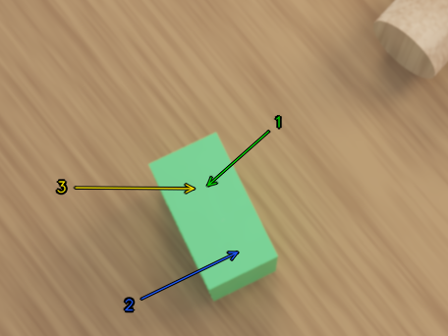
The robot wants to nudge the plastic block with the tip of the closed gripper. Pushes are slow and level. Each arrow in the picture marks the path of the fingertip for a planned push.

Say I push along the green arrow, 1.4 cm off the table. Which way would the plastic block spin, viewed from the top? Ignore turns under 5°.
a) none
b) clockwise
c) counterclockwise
c
